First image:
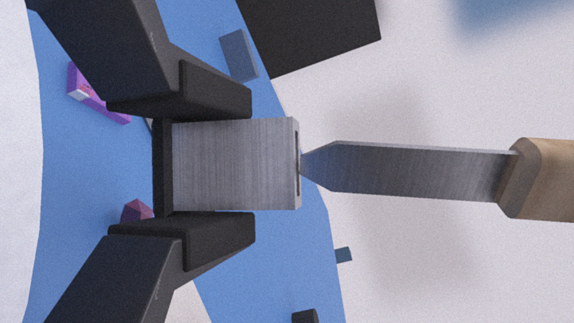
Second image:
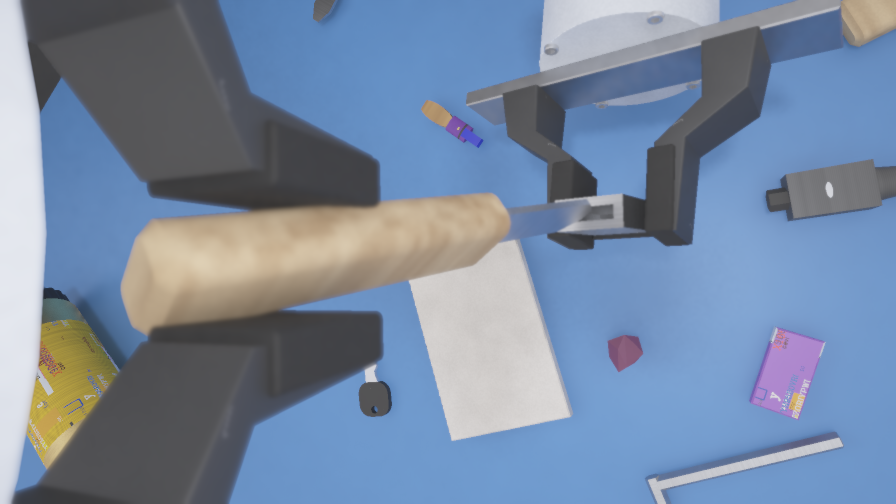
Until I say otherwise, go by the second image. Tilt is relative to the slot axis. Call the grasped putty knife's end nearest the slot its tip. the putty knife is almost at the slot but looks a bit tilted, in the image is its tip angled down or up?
its tip is angled up.
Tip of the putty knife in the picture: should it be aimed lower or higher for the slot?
lower
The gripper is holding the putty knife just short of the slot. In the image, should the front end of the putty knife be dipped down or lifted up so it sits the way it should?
down
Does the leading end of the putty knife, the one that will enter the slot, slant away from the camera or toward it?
toward
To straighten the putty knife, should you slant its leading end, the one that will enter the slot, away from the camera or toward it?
away
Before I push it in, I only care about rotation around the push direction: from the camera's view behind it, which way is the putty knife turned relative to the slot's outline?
Counterclockwise
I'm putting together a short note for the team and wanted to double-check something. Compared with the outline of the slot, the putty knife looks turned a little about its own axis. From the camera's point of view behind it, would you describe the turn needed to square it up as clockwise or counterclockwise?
Clockwise
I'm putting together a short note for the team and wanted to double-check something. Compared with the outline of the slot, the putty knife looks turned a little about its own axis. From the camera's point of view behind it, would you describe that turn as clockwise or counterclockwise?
Counterclockwise
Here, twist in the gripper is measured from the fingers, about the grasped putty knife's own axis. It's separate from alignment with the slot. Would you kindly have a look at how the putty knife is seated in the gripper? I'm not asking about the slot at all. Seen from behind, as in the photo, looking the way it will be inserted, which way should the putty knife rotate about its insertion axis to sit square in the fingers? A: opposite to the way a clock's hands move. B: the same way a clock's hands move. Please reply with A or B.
B
